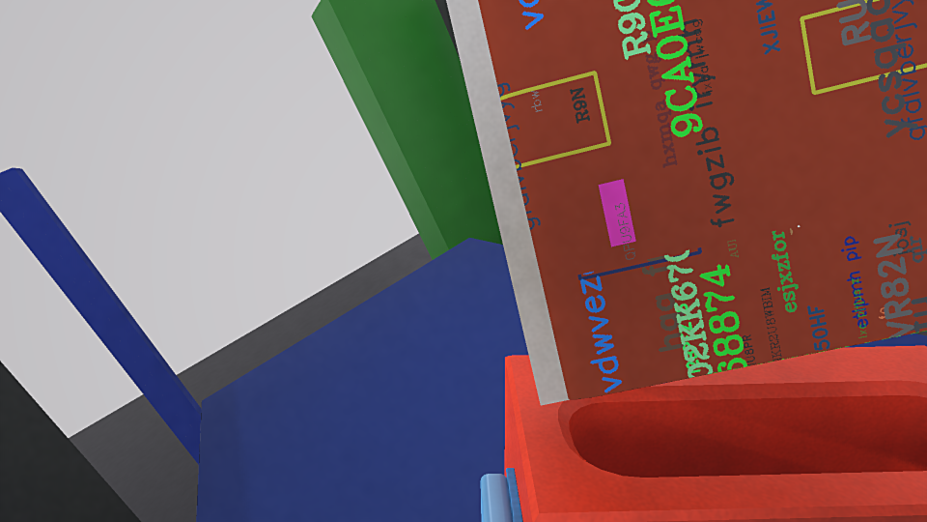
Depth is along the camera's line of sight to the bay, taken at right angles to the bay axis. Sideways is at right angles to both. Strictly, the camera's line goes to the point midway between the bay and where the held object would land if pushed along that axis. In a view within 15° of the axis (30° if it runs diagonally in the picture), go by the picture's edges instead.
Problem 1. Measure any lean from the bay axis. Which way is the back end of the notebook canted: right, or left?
It's canted left.

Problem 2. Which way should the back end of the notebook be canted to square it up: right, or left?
It should be canted right.

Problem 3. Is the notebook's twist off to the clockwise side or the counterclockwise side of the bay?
clockwise

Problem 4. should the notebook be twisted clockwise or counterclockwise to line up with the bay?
counterclockwise

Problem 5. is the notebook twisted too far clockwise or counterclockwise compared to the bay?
clockwise

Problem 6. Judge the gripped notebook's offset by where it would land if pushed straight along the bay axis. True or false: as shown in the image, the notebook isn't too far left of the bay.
False

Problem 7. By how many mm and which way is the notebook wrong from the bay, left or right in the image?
6 mm left

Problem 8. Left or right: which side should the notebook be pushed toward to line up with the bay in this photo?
right

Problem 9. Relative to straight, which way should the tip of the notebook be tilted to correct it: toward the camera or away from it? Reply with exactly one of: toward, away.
away

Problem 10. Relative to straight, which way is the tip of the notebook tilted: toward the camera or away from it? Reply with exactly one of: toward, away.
toward

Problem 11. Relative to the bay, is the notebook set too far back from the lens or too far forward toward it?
Too far forward toward the lens, 4 mm.
